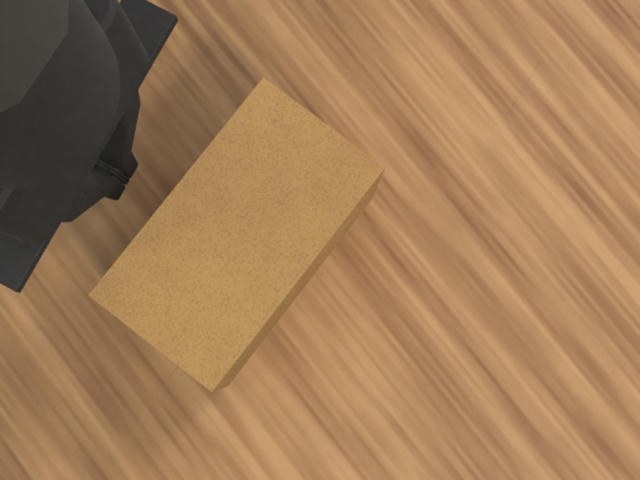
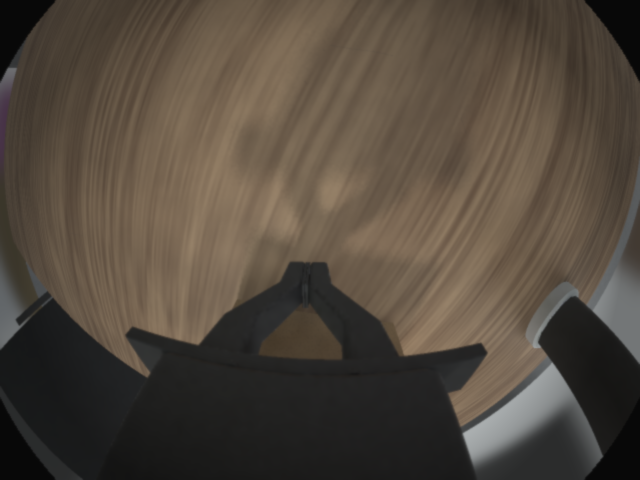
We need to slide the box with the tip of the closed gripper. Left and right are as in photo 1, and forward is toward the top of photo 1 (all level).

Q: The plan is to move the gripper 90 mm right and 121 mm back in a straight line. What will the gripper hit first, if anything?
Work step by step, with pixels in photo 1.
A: Path of the gripper's tip: (115, 175) to (303, 435)
Height above the table: 11 mm to 12 mm
After 28 mm, a finger hits the box at (106, 275).
Answer: The box
